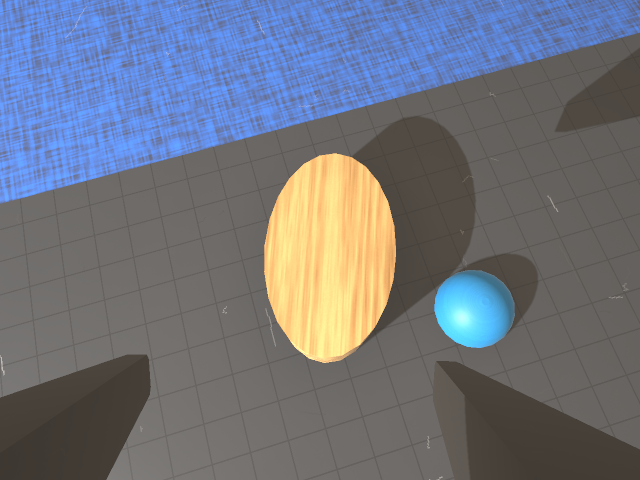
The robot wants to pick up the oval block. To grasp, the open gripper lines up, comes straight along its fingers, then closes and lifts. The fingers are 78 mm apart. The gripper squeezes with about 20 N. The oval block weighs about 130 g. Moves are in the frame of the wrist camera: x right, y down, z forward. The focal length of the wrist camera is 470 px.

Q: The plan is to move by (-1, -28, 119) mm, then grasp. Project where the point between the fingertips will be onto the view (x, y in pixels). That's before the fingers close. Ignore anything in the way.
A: (302, 257)

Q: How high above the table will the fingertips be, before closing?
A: 30 mm

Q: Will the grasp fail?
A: Yes.

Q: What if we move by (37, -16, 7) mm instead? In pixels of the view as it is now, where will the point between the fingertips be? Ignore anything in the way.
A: (421, 313)

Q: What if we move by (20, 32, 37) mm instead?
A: (354, 436)
